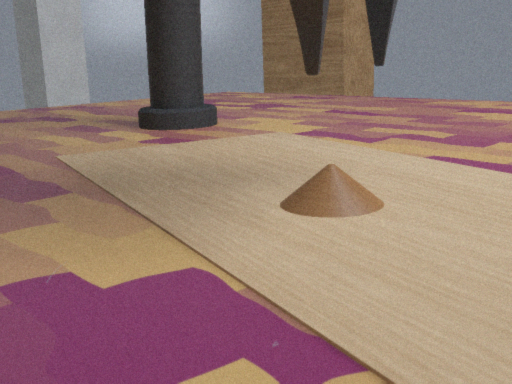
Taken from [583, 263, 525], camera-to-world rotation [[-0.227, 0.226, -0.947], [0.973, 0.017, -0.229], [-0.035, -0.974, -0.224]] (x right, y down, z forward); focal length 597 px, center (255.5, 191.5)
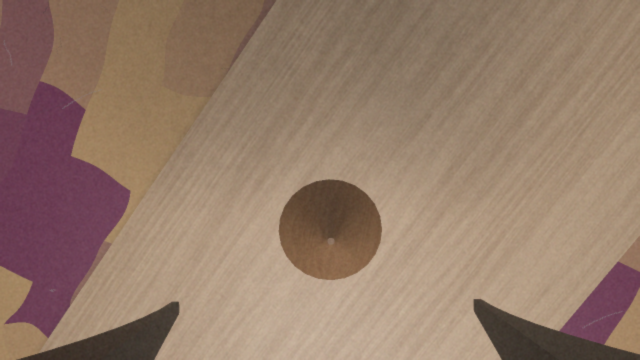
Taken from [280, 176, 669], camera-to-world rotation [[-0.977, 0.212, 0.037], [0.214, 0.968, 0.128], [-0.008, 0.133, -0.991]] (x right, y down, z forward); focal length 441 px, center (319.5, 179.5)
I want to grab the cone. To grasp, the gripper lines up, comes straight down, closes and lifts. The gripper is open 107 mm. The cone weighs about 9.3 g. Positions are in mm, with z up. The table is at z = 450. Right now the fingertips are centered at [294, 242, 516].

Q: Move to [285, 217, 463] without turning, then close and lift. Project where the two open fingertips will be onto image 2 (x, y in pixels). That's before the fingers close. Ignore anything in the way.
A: [219, 208] and [444, 206]

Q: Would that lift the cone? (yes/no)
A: no
